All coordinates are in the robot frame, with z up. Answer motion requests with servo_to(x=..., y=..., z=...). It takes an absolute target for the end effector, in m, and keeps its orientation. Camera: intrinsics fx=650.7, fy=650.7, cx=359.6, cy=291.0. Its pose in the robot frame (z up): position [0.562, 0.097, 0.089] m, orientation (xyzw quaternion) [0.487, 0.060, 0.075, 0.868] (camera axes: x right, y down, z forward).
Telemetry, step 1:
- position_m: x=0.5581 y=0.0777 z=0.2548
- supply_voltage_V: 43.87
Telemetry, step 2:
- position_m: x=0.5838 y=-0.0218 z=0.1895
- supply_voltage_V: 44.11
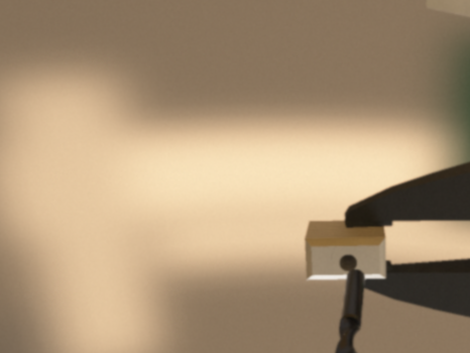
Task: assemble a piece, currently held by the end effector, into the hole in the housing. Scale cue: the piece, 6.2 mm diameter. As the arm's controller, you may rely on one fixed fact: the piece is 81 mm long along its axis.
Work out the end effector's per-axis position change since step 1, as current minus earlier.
x=0.0257 y=-0.0995 z=-0.0653

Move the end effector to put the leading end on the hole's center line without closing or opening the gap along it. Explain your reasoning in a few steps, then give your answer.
Now at x=0.5838 y=-0.0218 z=0.1895
Move by x=-0.0027 y=-0.0005 z=0.0001
x: 0.5838 - 0.0027 = 0.5811
y: -0.0218 - 0.0005 = -0.0223
z: 0.1895 + 0.0001 = 0.1896
=> servo_to(x=0.5811, y=-0.0223, z=0.1896)

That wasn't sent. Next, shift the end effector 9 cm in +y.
servo_to(x=0.5838, y=0.0682, z=0.1895)

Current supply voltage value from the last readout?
44.11 V
